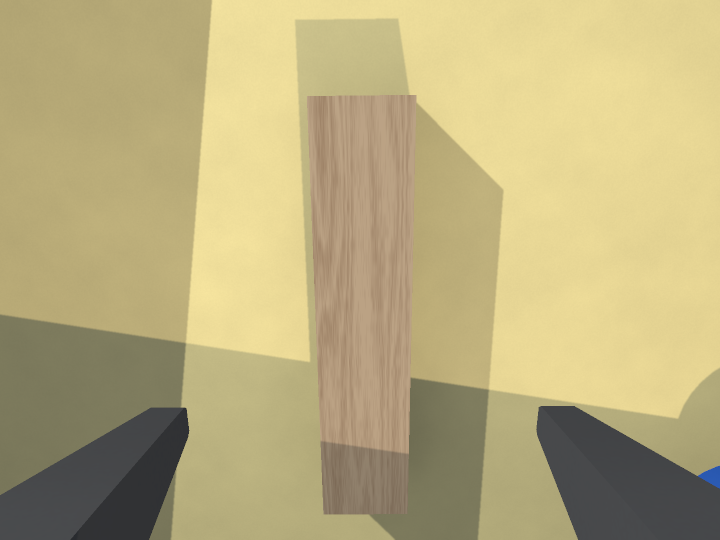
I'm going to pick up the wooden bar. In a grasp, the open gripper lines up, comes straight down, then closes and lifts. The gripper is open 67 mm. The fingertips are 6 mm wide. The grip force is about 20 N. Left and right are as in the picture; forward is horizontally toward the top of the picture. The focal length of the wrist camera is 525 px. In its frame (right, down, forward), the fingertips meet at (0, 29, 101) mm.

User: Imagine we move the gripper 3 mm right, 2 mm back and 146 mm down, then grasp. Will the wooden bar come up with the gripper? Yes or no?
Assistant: Yes

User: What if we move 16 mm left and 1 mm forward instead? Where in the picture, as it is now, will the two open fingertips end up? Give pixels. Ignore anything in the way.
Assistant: (103, 413) and (454, 412)

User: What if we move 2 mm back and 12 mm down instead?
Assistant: (207, 395) and (517, 394)
